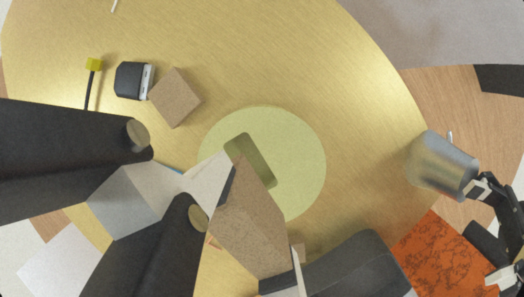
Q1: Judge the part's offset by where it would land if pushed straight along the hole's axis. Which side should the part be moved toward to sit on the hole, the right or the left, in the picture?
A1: left
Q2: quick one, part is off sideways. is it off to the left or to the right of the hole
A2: to the right
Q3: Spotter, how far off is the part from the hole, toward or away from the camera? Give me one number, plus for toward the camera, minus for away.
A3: +1 mm
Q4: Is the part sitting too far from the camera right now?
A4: No
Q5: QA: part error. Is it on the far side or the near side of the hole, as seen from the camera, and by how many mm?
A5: Near side, 1 mm
